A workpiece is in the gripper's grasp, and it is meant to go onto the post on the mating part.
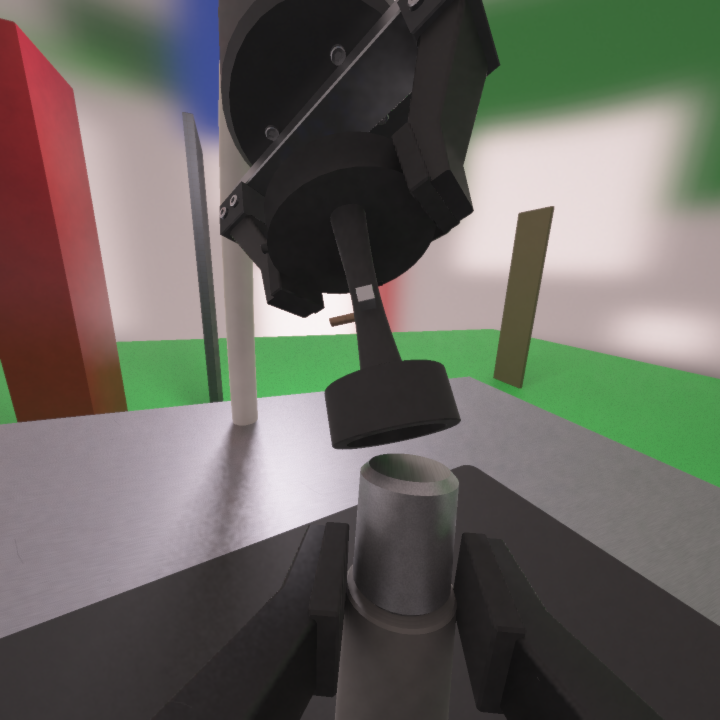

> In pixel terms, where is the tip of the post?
[409, 466]

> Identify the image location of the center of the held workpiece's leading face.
[396, 436]

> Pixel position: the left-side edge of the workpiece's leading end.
[333, 449]

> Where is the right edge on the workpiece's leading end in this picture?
[460, 423]

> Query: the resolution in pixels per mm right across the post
4.2

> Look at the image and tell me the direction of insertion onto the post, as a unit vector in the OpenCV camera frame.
[-0.08, 1.00, 0.01]

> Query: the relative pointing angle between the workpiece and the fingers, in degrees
0 degrees

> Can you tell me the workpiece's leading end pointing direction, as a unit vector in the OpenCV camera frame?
[0.18, 0.92, -0.36]

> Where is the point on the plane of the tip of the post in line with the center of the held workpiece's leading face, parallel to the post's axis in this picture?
[394, 464]

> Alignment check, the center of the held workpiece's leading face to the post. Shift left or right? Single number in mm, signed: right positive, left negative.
3.6

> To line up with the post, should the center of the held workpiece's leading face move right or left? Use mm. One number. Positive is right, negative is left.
3.6

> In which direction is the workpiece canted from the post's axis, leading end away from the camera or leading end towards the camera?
towards

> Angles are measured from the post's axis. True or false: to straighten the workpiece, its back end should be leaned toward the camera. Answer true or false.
true

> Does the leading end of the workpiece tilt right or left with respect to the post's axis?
right

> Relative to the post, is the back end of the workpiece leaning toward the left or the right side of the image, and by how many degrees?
Toward the left side, 18 degrees

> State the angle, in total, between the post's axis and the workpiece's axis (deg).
26 degrees
